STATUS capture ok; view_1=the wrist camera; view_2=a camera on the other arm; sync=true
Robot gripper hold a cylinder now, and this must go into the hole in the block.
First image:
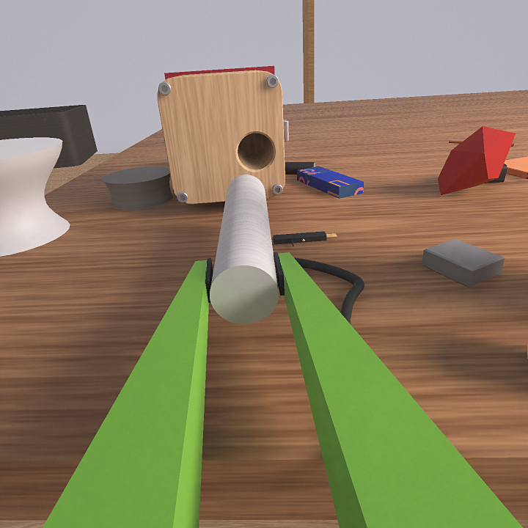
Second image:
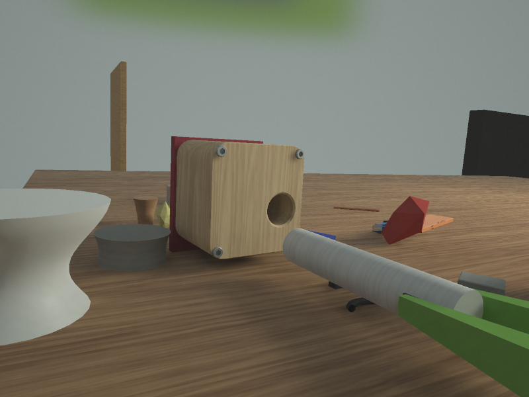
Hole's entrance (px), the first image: x=255, y=152
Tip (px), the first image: x=246, y=193
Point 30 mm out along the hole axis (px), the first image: x=259, y=163
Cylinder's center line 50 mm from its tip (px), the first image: x=245, y=226
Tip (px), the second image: x=296, y=245
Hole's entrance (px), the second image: x=281, y=210
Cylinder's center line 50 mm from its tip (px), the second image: x=354, y=269
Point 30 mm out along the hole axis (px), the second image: x=309, y=218
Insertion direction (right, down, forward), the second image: [-0.56, -0.15, 0.82]
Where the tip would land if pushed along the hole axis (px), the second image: x=269, y=234
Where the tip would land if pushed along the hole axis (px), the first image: x=244, y=180
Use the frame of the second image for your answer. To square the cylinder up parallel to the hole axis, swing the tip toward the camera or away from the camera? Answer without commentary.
Toward
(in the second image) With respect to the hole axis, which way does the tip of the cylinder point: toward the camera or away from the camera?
Away
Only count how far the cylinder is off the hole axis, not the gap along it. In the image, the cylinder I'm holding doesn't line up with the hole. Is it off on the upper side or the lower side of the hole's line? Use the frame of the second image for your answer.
lower
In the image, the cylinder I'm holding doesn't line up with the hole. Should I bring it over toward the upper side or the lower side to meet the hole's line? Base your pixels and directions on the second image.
upper
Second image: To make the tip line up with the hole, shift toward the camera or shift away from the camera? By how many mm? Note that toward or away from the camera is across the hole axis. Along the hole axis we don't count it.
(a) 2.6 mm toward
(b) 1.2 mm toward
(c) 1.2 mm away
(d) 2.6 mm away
d
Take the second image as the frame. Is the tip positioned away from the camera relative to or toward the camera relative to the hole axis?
Toward
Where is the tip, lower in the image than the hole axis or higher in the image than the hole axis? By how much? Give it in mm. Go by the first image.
Lower, 17.0 mm
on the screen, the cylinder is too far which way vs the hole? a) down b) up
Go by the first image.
a
